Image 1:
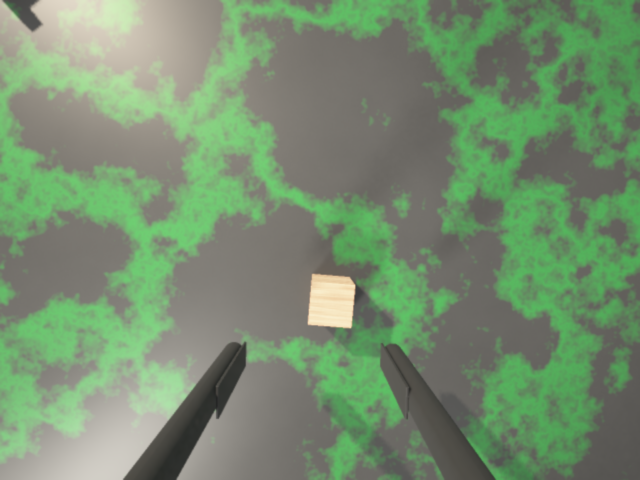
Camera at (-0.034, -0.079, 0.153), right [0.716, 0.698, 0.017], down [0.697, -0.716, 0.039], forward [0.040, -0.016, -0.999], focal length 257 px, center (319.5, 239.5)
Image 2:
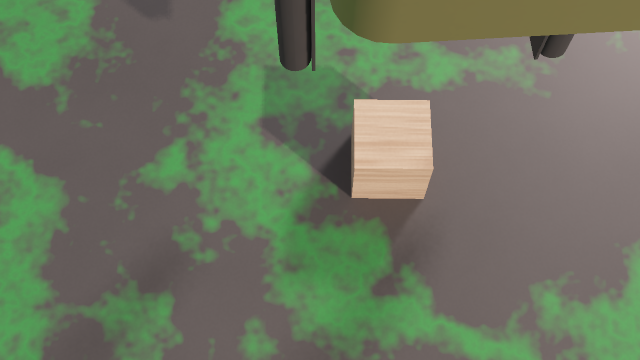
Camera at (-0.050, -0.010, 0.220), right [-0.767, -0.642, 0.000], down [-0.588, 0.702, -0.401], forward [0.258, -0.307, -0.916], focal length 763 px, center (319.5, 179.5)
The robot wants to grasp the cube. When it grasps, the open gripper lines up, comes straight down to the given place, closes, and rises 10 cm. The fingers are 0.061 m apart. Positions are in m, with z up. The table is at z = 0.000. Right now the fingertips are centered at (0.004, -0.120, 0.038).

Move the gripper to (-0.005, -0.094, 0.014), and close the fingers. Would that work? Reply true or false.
true

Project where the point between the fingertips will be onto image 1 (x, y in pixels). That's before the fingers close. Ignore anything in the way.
(334, 286)
